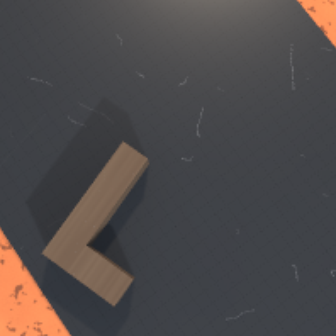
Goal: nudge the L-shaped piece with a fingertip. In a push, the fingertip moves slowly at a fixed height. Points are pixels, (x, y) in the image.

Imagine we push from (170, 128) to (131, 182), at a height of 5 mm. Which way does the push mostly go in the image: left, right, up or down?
down

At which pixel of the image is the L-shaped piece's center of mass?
(99, 226)

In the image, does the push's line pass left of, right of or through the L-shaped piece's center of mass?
Through it

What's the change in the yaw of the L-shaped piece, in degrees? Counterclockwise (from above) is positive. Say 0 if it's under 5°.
0
